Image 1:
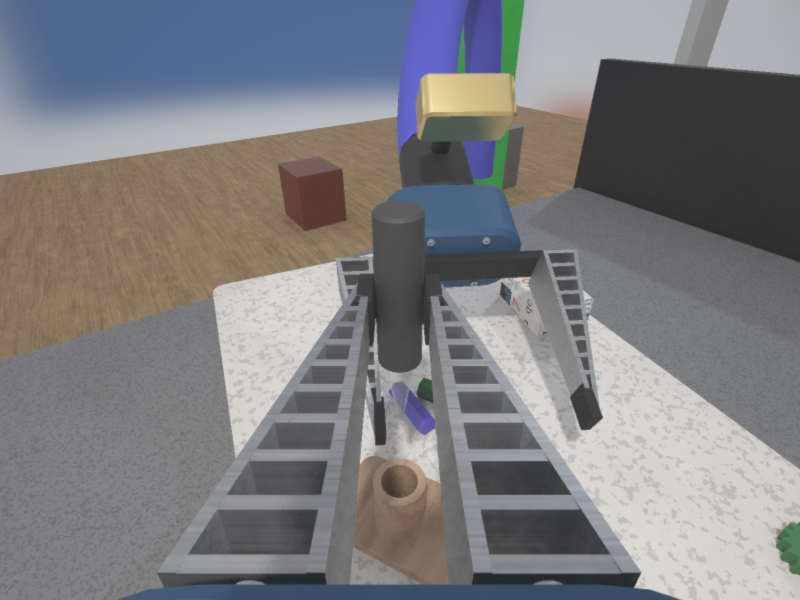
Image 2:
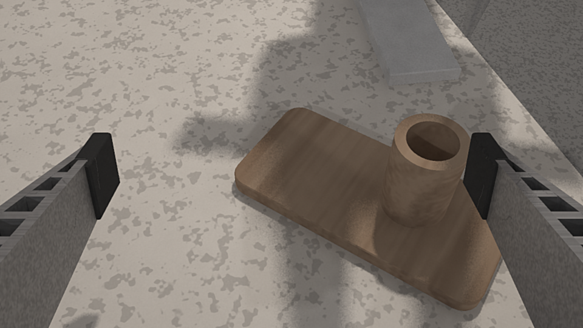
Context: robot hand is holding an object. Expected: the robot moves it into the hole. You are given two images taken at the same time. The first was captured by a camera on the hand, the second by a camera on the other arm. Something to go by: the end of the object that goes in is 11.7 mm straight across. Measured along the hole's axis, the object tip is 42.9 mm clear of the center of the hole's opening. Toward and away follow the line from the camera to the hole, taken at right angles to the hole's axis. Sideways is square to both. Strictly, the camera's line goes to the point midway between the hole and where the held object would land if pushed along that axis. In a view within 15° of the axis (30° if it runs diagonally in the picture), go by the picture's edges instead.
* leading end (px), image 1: (400, 416)
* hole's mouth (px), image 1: (399, 480)
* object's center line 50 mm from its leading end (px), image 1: (399, 320)
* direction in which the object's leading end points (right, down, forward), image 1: [0.01, 0.83, 0.55]
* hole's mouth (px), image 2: (433, 140)
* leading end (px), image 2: (466, 34)
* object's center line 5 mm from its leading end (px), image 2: (471, 18)
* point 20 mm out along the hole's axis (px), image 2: (448, 95)
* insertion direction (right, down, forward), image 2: [-0.02, 0.64, 0.77]
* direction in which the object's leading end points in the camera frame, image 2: [-0.02, 0.64, 0.77]
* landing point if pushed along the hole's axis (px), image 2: (430, 143)
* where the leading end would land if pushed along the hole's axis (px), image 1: (401, 478)

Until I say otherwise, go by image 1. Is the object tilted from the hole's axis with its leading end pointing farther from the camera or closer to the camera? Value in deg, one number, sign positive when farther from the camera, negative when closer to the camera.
0

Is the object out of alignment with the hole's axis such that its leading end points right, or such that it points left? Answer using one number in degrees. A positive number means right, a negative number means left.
0

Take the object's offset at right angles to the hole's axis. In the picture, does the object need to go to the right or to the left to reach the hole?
It needs to go to the left.

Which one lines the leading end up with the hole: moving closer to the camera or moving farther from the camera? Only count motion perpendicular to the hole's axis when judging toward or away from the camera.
closer
